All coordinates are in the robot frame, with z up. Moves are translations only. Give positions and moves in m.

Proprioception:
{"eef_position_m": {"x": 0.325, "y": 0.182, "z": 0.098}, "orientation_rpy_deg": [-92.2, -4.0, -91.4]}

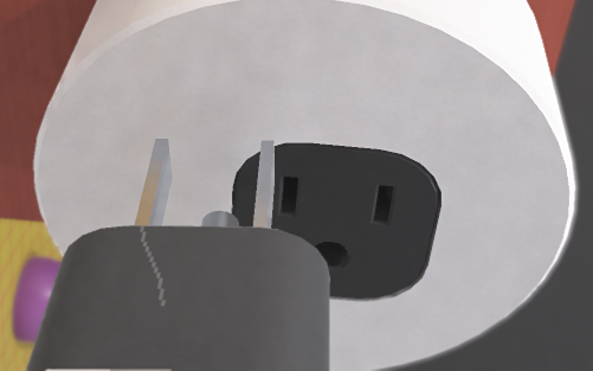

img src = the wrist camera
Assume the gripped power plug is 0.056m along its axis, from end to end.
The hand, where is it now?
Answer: {"x": 0.325, "y": 0.182, "z": 0.098}
